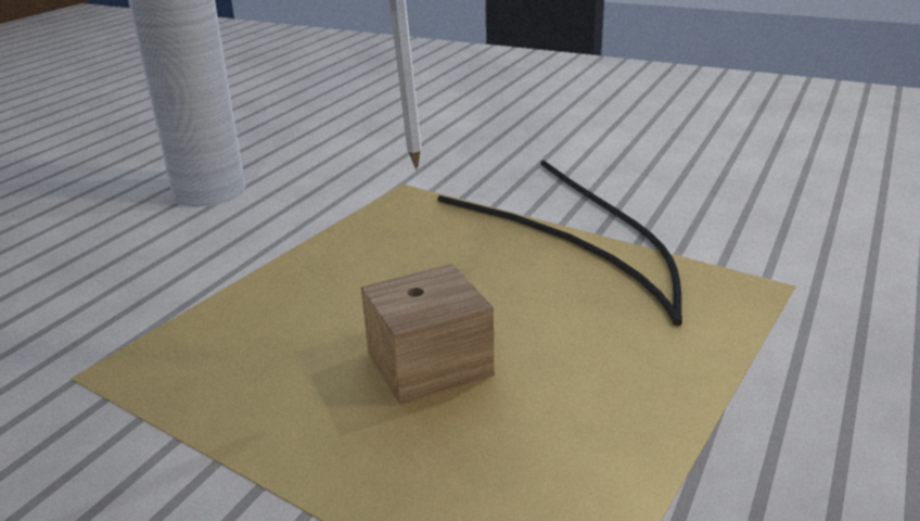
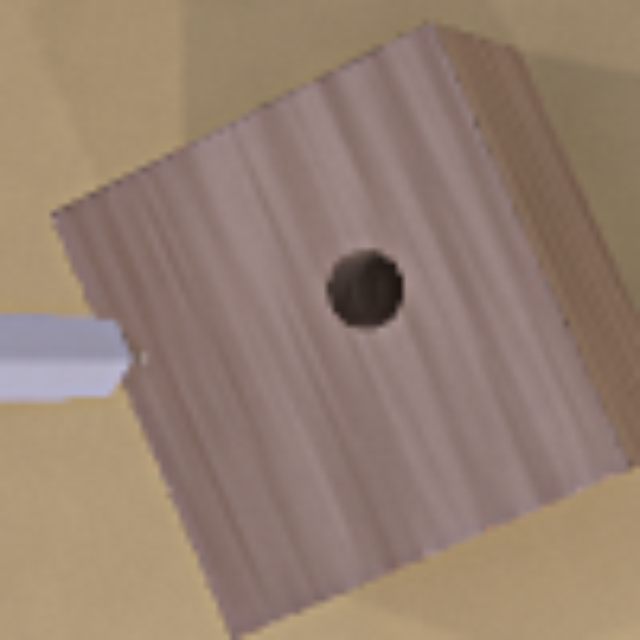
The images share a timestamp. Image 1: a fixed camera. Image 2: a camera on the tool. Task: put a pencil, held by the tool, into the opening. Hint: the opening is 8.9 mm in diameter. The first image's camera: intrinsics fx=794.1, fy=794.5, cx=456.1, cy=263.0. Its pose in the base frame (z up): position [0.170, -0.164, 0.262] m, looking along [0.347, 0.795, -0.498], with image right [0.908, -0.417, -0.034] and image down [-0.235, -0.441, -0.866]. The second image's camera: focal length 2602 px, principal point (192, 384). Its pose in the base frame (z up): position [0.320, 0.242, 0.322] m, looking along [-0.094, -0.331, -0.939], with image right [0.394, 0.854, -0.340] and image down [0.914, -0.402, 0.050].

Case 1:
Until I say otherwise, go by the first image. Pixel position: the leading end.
(416, 172)

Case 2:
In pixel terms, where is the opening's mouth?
(415, 292)

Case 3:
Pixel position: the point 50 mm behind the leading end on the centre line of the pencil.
(405, 69)

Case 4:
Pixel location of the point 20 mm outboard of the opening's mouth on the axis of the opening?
(413, 258)

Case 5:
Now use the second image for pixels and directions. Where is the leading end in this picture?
(143, 357)

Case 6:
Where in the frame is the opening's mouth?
(365, 289)

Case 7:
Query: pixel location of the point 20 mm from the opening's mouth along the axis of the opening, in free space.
(312, 292)

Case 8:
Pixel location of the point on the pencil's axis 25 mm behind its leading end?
(24, 355)

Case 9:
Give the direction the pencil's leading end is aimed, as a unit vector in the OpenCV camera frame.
[0.35, 0.00, 0.94]

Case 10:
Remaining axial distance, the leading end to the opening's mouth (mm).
68 mm

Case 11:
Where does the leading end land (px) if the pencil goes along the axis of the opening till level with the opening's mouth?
(361, 332)

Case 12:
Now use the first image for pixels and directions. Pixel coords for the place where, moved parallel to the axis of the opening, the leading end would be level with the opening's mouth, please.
(424, 292)

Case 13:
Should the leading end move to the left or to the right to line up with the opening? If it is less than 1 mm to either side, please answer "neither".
left

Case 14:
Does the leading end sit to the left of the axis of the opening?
no

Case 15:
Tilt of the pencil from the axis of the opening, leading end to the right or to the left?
right
